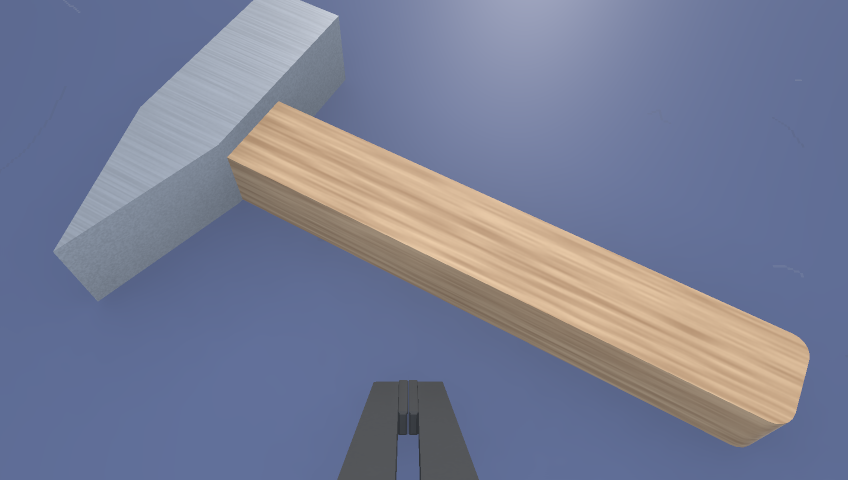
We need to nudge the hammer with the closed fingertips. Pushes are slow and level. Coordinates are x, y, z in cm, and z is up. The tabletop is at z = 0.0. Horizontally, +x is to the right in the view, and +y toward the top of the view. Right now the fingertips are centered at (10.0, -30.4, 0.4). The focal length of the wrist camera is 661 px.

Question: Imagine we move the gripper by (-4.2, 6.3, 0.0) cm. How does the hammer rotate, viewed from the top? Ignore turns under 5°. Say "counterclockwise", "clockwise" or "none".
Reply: counterclockwise
